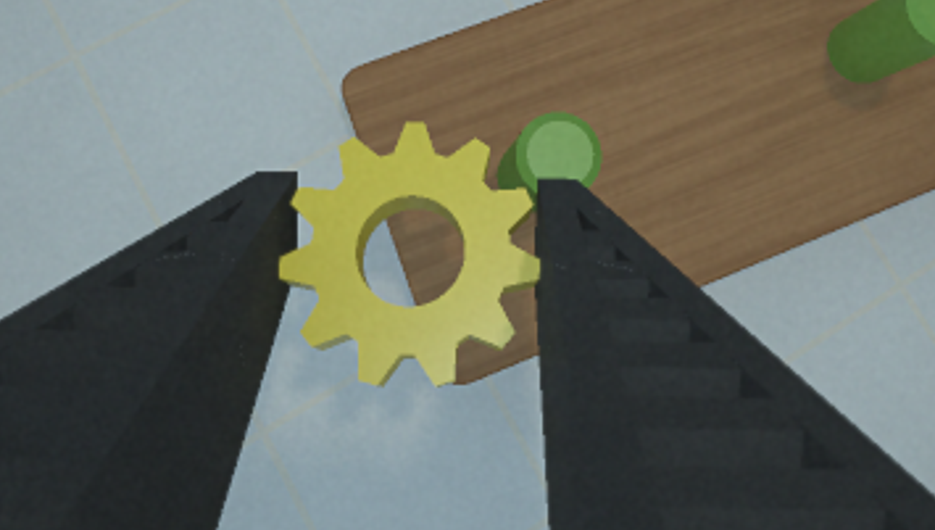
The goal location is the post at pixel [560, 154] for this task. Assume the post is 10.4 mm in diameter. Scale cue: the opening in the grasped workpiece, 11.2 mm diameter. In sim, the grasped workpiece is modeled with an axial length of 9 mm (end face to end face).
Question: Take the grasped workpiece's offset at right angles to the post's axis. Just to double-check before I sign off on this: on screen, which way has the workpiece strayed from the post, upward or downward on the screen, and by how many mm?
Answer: Downward, 12.3 mm
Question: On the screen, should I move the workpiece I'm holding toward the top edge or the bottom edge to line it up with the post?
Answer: top
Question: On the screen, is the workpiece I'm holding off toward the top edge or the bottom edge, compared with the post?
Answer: bottom
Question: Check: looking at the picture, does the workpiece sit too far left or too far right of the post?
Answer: Too far left
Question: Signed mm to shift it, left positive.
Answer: -16.9 mm
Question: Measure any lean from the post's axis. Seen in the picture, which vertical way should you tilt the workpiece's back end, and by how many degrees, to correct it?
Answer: Down, 6°
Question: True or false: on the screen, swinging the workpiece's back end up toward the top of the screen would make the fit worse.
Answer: True
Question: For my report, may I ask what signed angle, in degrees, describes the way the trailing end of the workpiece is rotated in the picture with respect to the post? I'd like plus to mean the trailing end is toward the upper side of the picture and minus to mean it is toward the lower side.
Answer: +6°
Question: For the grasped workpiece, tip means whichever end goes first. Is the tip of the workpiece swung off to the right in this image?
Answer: Yes.
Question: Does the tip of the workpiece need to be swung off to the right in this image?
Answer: No.
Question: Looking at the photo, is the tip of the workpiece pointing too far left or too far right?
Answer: It's pointing too far right.
